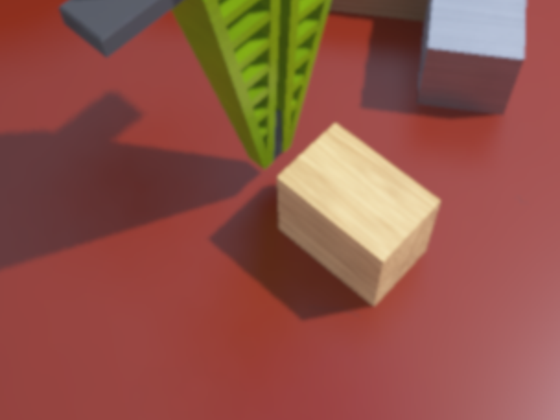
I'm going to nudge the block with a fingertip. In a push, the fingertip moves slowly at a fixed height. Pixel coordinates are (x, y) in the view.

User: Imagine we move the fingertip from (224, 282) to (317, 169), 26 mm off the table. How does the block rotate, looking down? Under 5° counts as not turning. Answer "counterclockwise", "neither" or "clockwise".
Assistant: clockwise
